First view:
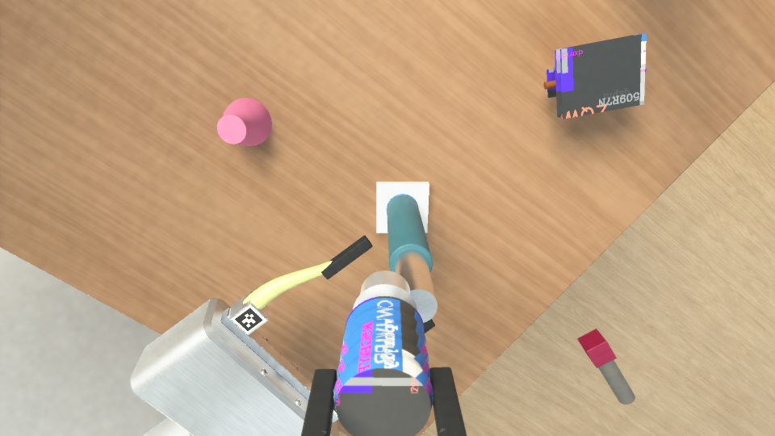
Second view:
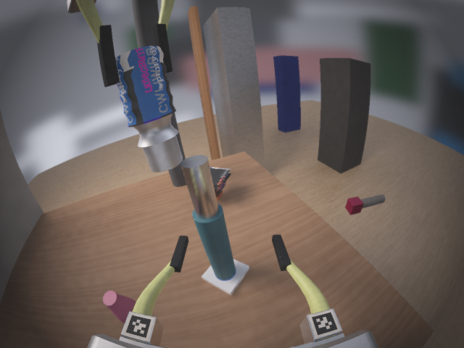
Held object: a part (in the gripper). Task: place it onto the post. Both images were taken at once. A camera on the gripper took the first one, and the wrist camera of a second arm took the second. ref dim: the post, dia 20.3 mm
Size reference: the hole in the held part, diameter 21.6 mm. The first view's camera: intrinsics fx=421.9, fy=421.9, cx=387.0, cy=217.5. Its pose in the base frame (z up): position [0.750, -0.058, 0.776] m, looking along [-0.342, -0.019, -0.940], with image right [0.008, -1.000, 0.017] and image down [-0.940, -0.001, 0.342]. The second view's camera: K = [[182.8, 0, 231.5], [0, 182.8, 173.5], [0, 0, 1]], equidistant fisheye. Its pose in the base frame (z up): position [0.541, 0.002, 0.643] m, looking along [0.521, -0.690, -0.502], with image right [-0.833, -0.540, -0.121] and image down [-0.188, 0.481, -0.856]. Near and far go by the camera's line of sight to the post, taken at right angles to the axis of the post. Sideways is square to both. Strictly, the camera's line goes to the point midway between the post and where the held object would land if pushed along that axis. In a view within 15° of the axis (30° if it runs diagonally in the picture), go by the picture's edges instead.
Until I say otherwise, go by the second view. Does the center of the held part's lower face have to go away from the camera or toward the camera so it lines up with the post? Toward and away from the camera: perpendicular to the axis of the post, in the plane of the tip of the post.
Away

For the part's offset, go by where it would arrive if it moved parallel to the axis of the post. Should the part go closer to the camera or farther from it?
Farther

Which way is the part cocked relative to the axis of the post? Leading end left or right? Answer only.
Right

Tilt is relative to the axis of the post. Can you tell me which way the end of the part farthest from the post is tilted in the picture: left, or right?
Left
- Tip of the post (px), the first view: (417, 306)
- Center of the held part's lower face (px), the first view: (385, 292)
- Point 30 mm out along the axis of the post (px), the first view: (423, 343)
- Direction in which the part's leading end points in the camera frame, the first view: [0.00, -0.31, 0.95]
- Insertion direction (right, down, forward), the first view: [-0.02, -0.34, 0.94]
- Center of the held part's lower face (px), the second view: (166, 163)
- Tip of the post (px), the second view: (194, 160)
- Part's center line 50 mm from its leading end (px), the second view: (145, 93)
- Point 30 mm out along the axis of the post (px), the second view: (185, 121)
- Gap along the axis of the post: 4.4 mm
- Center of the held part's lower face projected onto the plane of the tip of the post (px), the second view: (168, 169)
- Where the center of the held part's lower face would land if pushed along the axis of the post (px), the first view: (385, 288)
